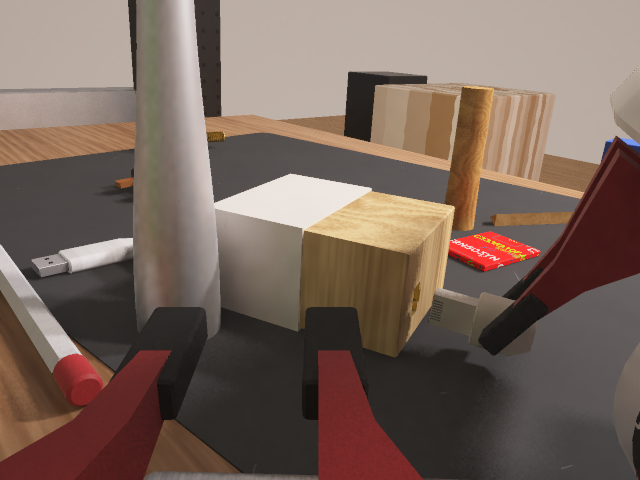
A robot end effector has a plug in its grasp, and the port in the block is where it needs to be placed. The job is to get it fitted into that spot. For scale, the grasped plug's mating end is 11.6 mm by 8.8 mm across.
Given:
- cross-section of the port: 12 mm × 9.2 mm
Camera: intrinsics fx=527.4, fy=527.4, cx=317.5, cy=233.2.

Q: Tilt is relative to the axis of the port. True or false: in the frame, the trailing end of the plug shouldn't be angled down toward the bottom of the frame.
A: True
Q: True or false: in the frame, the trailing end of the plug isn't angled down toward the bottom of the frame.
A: False
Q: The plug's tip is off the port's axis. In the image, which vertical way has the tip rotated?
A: Up
